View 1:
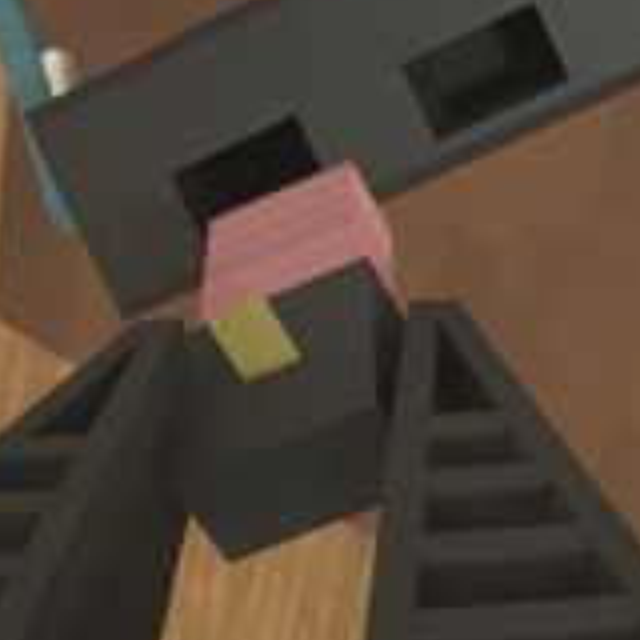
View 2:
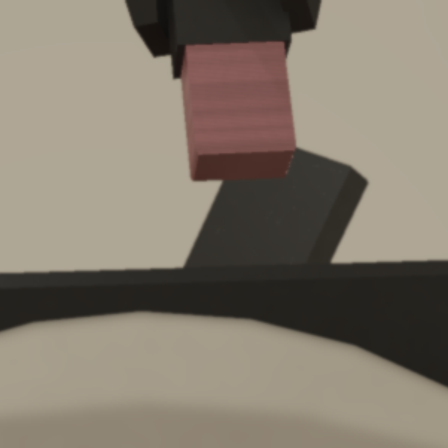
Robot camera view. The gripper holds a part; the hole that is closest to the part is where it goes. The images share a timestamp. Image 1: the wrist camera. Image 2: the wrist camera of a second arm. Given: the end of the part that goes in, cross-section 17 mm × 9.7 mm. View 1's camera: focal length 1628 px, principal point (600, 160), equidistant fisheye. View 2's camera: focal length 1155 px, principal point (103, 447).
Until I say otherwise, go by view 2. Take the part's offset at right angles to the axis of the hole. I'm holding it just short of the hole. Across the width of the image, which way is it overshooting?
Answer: To the left.

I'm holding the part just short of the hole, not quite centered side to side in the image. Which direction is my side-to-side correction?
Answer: Rightward.

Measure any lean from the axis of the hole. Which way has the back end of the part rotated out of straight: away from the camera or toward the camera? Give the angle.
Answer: Away from the camera, 22°

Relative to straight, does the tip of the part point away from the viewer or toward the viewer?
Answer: toward

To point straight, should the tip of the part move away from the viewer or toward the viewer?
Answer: away

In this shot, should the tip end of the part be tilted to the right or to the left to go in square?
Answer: It should be tilted to the left.

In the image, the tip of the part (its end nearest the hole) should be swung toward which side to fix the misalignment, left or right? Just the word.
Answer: left

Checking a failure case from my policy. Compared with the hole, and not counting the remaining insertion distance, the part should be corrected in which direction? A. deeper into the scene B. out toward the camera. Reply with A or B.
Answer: B
